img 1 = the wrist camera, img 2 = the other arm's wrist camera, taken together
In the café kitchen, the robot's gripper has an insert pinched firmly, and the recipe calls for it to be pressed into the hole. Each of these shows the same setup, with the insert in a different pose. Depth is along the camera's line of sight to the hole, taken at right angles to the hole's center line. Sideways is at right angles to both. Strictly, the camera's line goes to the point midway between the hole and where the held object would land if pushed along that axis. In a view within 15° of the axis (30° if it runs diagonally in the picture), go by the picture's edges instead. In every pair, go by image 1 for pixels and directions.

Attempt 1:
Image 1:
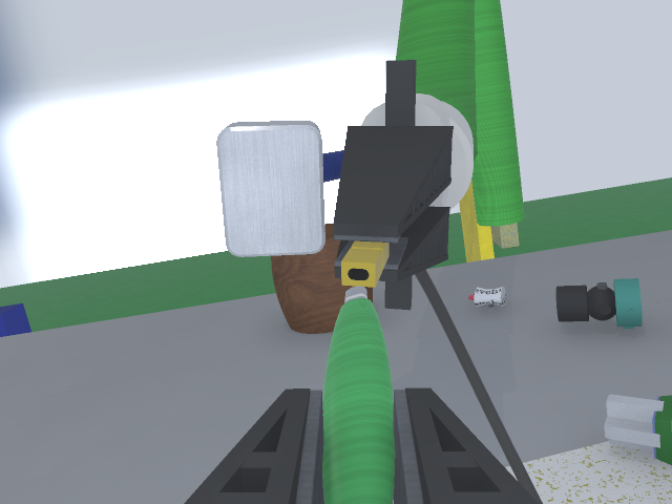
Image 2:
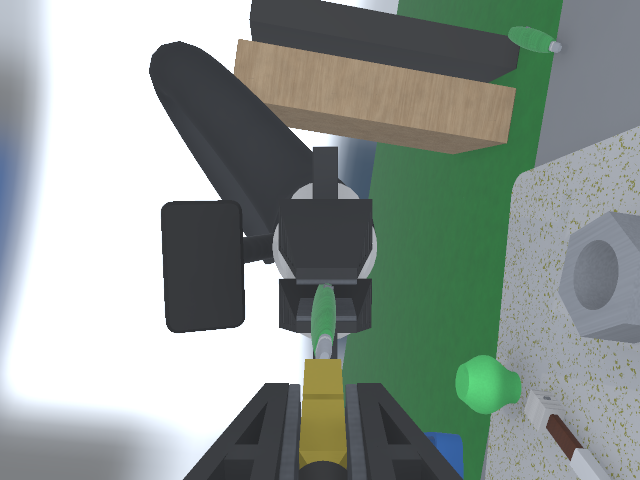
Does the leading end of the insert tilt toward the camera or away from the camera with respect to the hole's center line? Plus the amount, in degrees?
away, 5°
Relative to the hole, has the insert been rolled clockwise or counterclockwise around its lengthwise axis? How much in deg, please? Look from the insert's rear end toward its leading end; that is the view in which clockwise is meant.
counterclockwise, 16°
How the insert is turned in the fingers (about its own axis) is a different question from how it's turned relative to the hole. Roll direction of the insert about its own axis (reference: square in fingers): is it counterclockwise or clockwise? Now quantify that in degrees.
counterclockwise, 16°

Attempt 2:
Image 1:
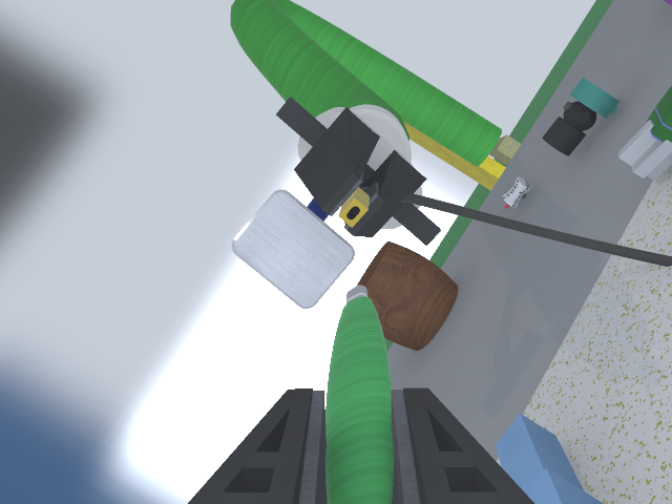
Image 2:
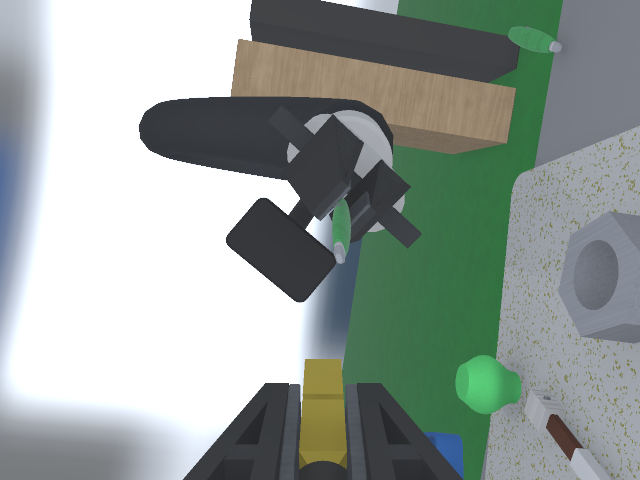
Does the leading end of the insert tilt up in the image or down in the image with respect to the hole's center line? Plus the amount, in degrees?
up, 2°
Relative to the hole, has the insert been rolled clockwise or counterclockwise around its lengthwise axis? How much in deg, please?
clockwise, 19°
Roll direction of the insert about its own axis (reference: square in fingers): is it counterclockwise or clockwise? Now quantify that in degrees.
counterclockwise, 29°
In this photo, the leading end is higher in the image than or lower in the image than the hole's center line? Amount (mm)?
lower, 3 mm

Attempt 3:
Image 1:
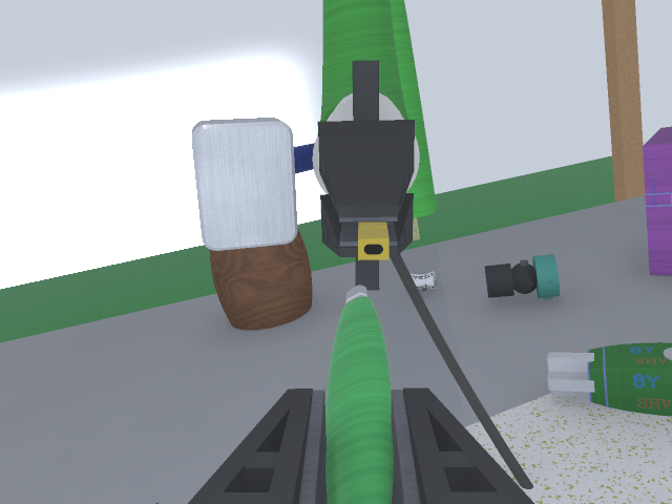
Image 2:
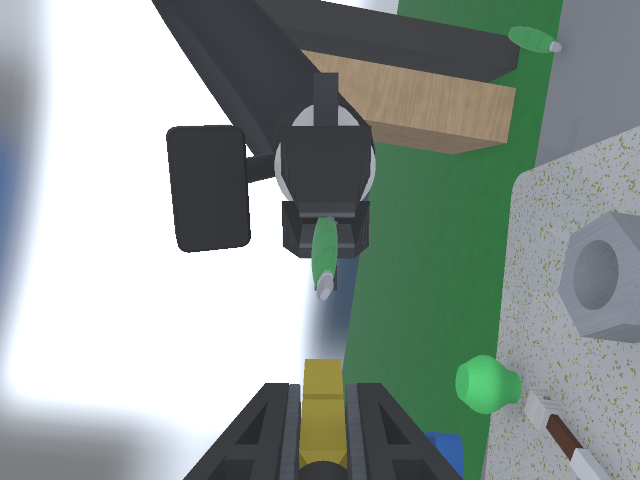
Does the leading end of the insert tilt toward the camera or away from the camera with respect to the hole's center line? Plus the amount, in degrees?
0°
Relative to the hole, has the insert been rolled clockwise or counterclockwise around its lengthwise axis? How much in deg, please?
counterclockwise, 29°
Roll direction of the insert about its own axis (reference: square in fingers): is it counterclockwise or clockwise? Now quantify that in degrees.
counterclockwise, 29°
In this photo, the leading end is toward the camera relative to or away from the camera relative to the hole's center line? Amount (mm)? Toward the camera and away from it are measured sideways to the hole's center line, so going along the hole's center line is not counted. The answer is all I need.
0 mm
